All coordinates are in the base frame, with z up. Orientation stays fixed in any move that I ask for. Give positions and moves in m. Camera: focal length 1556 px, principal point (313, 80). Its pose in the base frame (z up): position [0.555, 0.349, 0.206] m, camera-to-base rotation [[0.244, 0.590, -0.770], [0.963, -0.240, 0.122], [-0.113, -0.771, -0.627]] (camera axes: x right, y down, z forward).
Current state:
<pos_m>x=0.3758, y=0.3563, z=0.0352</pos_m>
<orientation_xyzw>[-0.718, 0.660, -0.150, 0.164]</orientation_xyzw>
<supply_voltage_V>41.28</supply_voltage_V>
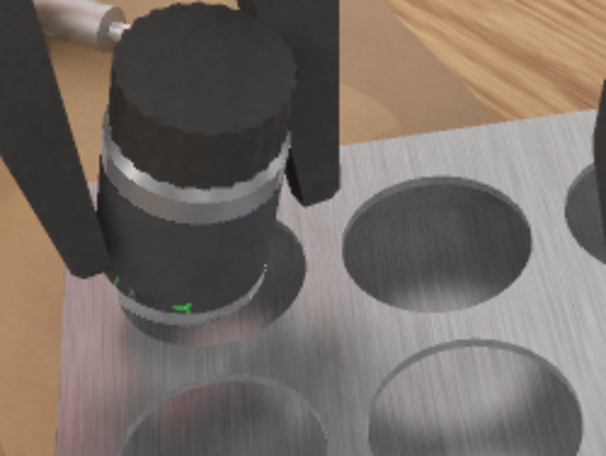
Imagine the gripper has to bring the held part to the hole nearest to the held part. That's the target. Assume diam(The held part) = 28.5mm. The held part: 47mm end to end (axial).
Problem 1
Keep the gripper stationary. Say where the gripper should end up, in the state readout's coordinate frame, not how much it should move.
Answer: x=0.3758, y=0.3563, z=0.0352
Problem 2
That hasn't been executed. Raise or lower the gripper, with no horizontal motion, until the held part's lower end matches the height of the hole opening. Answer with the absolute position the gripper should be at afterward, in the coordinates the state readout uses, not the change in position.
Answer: x=0.3758, y=0.3563, z=0.0301
